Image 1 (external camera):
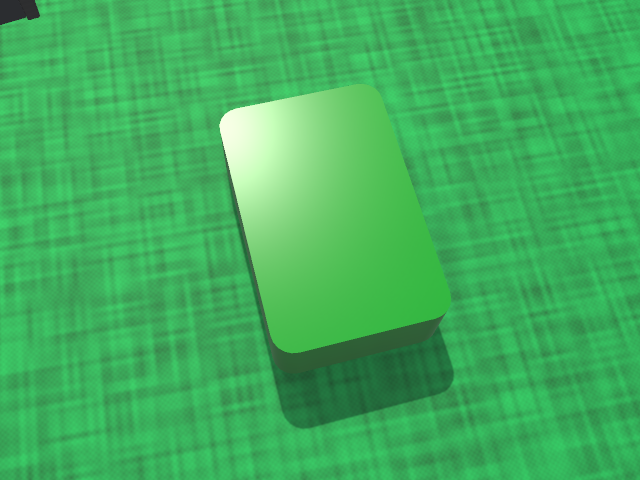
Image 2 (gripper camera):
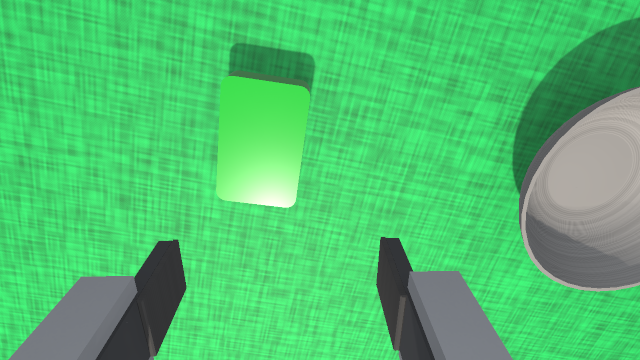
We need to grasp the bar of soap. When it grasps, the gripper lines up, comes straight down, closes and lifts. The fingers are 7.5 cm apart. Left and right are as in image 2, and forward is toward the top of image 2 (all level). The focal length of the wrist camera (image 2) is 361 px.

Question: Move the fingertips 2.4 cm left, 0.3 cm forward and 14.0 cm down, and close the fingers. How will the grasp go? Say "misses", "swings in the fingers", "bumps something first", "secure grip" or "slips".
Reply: secure grip

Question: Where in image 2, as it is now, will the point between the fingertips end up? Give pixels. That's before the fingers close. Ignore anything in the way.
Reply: [259, 143]

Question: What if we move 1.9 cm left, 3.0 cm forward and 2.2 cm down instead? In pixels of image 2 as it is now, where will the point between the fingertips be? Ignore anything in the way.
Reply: [234, 169]

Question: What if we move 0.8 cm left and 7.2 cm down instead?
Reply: [274, 185]
